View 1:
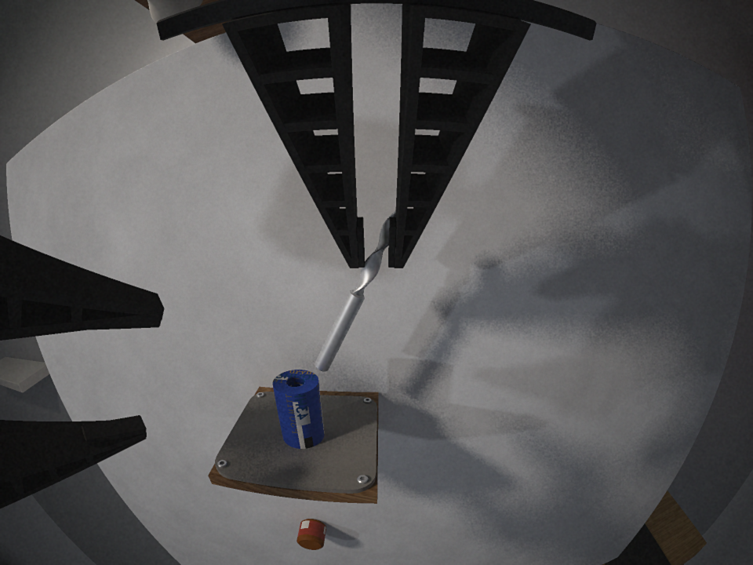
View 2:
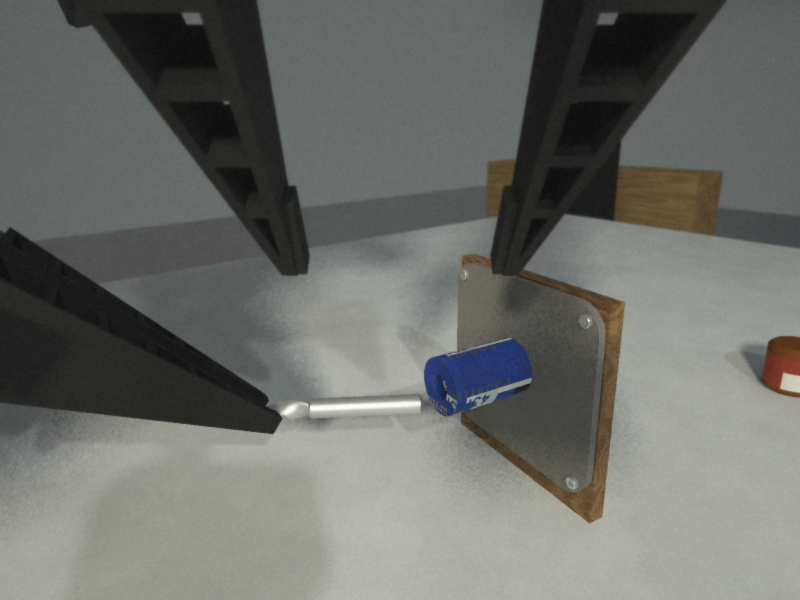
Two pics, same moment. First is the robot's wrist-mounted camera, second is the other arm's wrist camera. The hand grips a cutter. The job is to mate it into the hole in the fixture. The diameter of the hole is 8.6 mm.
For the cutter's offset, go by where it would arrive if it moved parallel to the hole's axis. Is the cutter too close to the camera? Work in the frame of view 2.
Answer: No.
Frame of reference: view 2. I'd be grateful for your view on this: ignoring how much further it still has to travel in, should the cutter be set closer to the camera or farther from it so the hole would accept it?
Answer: closer
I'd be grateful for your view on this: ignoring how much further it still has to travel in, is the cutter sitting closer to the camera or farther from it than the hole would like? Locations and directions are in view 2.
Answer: farther
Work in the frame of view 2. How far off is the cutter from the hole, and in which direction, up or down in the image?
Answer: 3.9 mm down
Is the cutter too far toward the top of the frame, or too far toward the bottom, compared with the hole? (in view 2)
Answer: Too far toward the bottom
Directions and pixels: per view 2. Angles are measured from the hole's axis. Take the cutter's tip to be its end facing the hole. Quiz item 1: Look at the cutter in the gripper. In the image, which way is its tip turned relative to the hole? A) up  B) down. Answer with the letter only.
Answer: B
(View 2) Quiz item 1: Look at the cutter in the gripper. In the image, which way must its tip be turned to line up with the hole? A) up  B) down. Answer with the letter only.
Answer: A
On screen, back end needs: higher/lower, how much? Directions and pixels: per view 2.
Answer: Lower, 14°
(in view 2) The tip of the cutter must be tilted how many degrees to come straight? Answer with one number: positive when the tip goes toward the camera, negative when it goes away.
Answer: -23°
